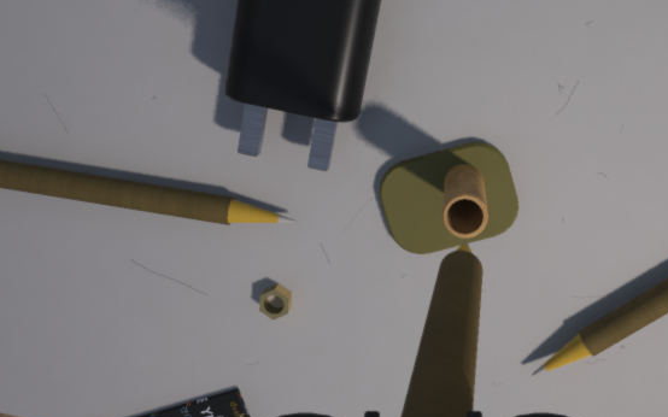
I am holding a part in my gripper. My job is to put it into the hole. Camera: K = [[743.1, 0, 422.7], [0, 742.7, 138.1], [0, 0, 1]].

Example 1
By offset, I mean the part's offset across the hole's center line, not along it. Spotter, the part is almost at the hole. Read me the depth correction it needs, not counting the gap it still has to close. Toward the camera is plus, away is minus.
-1.7 mm
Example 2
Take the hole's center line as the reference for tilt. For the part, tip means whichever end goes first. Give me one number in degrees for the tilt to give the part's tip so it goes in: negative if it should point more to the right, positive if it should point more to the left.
+3°
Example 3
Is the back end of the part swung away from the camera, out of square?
No
